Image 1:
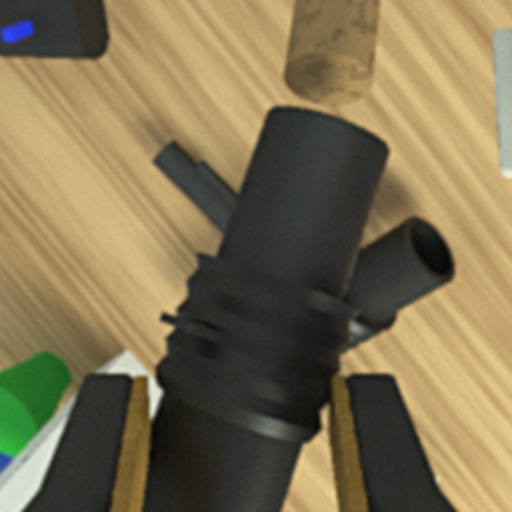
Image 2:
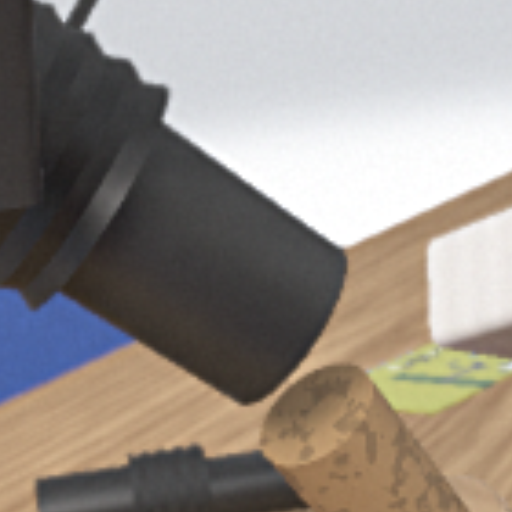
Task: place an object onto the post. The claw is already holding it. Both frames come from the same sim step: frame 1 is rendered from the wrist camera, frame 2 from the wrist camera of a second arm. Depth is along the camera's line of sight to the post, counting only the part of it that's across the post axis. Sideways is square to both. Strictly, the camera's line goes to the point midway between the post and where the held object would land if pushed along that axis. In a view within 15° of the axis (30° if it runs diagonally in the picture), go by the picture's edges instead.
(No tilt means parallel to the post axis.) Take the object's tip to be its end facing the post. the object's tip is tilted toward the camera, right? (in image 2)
yes
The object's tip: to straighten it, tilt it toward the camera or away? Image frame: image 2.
Away, by 13°.
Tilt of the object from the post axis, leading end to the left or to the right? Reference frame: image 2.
Right
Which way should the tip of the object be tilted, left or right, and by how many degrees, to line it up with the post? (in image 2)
Left, 18 degrees
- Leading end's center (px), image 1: [328, 130]
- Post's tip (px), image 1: [327, 80]
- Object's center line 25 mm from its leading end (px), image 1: [272, 296]
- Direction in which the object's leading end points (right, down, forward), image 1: [0.33, -0.93, 0.18]
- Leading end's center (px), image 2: [289, 326]
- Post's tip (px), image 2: [315, 413]
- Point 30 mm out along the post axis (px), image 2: [150, 209]
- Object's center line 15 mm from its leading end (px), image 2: [165, 244]
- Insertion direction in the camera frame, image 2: [0.54, 0.57, 0.62]
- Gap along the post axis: 11 mm
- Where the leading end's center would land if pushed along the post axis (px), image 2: [345, 398]
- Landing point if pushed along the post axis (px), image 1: [336, 67]
